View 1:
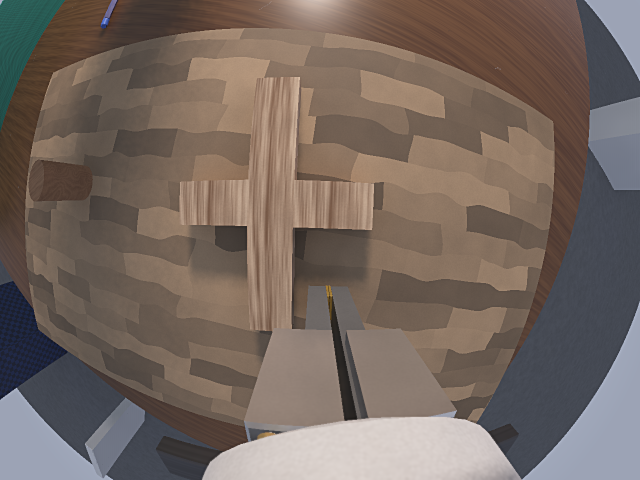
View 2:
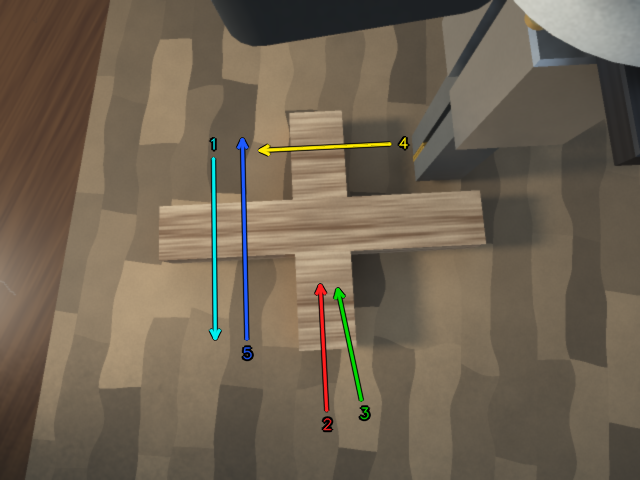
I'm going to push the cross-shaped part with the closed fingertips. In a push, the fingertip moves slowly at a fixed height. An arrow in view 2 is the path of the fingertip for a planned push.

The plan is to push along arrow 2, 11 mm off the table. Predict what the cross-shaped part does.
It slides along with almost no turn.
